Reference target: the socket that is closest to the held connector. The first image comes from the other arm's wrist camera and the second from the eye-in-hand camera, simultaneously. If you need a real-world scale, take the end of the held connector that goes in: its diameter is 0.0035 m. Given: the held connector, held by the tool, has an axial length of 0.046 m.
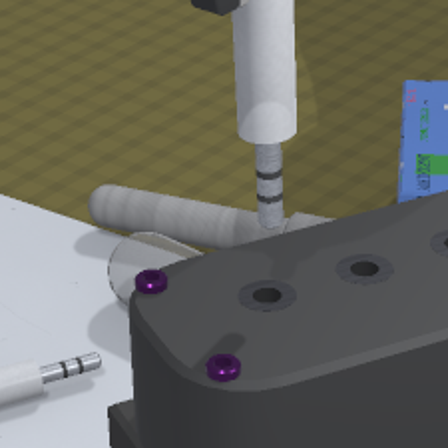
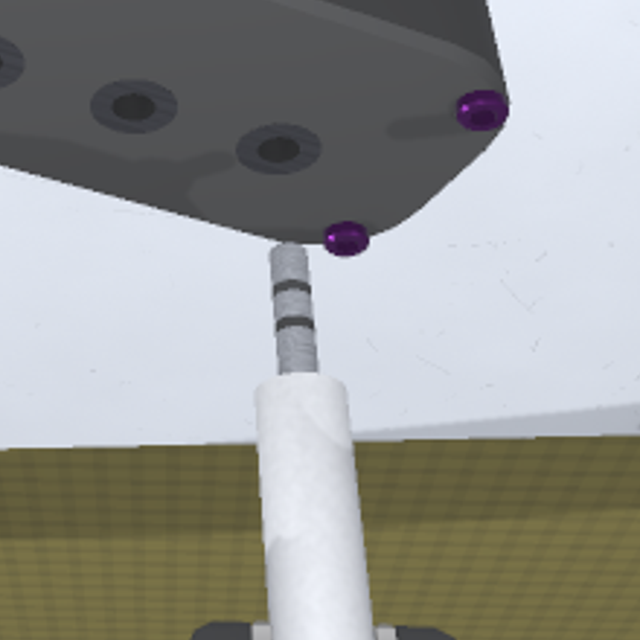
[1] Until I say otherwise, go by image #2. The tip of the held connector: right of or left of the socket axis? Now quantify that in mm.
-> 0 mm
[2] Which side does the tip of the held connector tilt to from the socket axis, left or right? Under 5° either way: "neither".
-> neither
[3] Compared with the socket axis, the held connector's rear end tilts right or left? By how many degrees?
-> 0°
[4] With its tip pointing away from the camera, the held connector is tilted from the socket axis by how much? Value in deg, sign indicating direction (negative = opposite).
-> -2
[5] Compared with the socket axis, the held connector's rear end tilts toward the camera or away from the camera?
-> Away
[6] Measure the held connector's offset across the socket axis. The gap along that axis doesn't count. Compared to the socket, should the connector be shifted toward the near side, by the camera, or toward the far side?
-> Toward the far side, 1 mm.
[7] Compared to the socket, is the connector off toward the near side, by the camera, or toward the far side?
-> Toward the near side, 1 mm.
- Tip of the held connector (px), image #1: (271, 224)
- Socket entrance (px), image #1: (267, 295)
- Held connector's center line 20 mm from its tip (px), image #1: (265, 88)
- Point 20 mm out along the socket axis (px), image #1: (267, 168)
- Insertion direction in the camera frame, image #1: [0.05, 0.75, 0.66]
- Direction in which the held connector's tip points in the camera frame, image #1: [0.08, 0.76, 0.64]
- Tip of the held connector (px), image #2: (287, 248)
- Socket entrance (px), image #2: (278, 149)
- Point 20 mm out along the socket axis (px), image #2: (293, 333)
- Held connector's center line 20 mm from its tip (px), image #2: (306, 461)
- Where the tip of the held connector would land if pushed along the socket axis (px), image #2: (279, 145)
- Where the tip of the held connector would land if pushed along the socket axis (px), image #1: (270, 297)
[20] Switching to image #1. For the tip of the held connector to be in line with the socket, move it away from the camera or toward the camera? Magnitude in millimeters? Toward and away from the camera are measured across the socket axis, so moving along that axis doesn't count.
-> 0 mm
